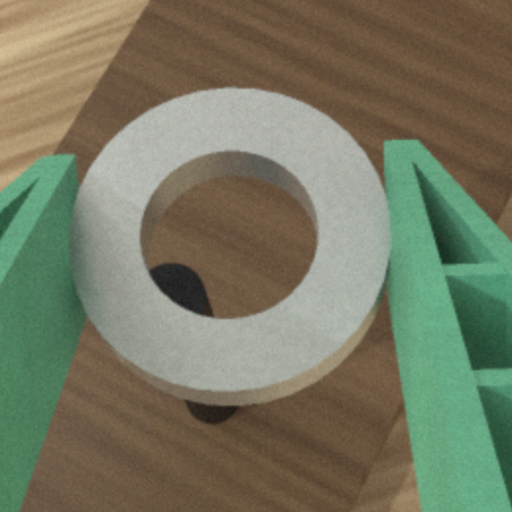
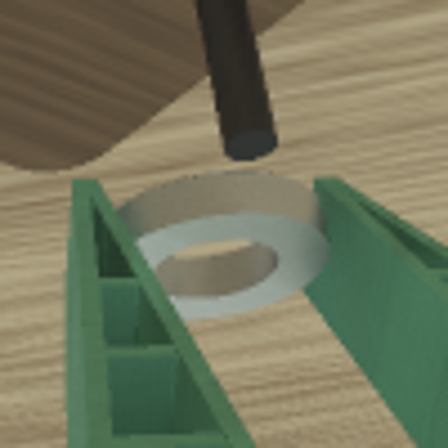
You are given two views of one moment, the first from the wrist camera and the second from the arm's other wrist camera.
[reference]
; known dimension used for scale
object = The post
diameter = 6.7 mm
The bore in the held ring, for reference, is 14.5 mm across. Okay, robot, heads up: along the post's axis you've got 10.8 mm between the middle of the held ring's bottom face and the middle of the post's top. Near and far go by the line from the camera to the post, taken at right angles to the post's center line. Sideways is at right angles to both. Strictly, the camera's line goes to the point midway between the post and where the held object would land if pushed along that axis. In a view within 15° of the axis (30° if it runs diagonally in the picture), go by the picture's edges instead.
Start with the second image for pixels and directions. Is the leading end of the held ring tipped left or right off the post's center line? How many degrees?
0 degrees
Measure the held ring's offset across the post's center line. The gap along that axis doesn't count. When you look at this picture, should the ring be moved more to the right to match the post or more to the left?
right
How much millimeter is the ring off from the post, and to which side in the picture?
6 mm to the left
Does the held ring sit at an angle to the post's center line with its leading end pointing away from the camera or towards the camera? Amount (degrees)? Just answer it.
1 degree towards
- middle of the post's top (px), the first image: (169, 297)
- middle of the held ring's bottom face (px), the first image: (233, 254)
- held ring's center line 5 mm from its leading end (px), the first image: (229, 234)
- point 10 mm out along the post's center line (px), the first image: (155, 264)
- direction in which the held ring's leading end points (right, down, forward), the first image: [0.05, 0.36, 0.93]
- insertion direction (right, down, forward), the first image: [0.05, 0.34, 0.94]
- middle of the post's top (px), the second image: (251, 146)
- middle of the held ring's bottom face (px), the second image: (209, 228)
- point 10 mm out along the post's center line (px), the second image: (264, 220)
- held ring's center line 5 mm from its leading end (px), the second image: (215, 268)
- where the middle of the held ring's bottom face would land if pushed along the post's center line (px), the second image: (196, 148)
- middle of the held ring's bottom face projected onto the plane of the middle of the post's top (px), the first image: (242, 290)
